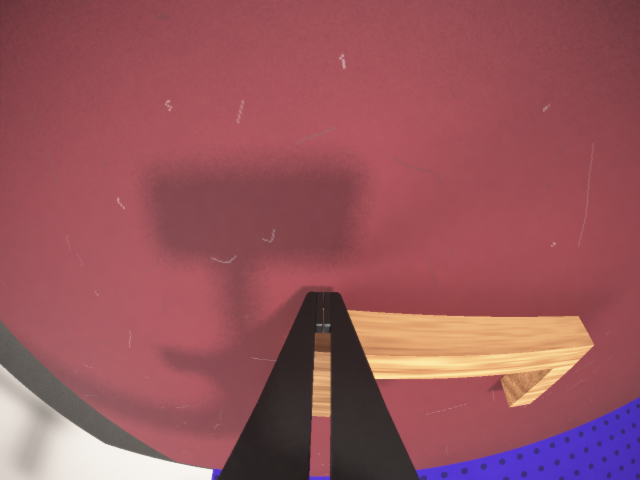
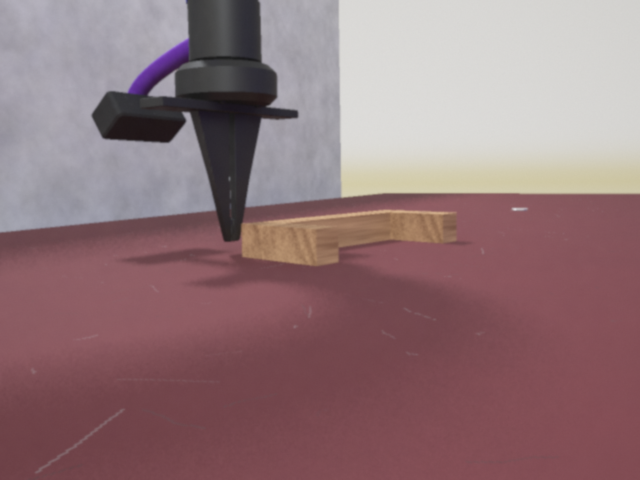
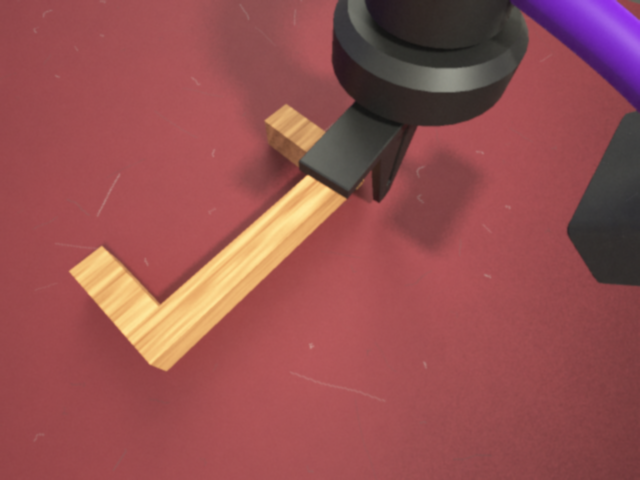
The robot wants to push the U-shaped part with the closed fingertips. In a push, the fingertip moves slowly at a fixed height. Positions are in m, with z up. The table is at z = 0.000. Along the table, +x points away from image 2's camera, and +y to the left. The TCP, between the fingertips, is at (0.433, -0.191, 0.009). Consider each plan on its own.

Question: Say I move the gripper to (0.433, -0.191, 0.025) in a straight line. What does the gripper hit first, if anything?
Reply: Nothing

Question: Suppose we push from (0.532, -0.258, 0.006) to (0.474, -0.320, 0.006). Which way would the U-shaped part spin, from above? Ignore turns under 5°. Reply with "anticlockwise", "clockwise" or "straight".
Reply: clockwise

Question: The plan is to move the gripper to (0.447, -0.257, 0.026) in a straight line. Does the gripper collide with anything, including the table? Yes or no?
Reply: Yes
